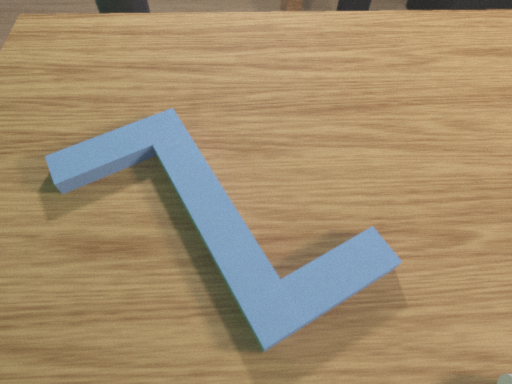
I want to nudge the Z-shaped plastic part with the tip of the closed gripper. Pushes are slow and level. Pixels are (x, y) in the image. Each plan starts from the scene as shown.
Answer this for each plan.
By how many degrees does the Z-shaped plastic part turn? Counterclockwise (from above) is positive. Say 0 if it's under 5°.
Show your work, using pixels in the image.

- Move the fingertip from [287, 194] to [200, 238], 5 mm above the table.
Center of mass: [210, 209]
Looking along the push, its line passes 13 mm left of the center of mass.
Pushing on the left turns it clockwise.
Answer: -11

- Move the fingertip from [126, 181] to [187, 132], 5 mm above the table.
Center of mass: [210, 209]
Looking along the push, its line passes 52 mm left of the center of mass.
Pushing on the left turns it clockwise.
Answer: -19

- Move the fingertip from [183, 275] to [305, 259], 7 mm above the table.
Center of mass: [210, 209]
Looking along the push, its line passes 38 mm right of the center of mass.
Pushing on the right turns it counterclockwise.
Answer: 25

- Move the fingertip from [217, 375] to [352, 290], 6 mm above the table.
Center of mass: [210, 209]
Looking along the push, its line passes 79 mm right of the center of mass.
Pushing on the right turns it counterclockwise.
Answer: 26

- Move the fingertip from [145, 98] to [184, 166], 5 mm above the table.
Center of mass: [210, 209]
The line of the push goes through the center of mass.
That leaves almost no lever to turn it.
Answer: 0
